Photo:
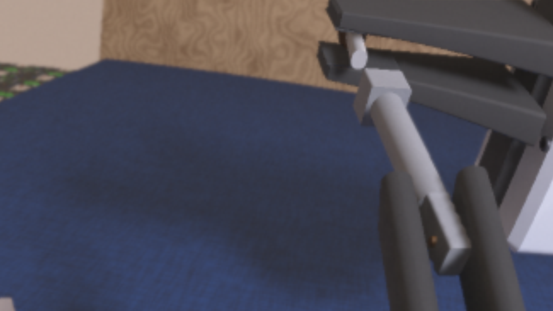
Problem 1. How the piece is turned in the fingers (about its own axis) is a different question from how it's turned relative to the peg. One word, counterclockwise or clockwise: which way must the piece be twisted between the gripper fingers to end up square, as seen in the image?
counterclockwise

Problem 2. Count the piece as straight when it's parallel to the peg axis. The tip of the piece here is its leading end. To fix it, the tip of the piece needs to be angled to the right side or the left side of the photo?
It needs to be angled to the right side.

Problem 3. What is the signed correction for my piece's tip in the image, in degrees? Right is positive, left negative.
7.0°

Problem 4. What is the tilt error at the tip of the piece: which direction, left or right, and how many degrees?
Left, 7.0°

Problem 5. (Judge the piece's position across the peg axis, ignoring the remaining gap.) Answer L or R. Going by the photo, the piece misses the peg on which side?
R

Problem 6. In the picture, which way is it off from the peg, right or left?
right

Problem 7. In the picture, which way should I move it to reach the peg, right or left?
left

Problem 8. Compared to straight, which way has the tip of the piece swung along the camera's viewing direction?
Toward the camera

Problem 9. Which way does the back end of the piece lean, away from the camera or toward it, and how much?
Away from the camera, 11.4 degrees.

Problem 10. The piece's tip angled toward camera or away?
toward
